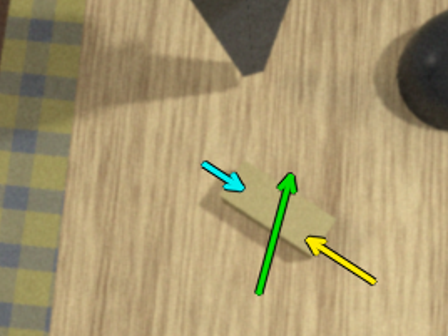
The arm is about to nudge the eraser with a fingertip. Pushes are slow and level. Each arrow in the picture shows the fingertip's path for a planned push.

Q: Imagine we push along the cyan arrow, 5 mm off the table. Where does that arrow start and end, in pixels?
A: From (204, 164) to (241, 188)

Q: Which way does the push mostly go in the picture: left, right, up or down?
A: right

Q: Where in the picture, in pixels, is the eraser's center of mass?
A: (277, 210)

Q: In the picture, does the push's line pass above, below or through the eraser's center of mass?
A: Through it

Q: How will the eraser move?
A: It slides along with almost no turn.
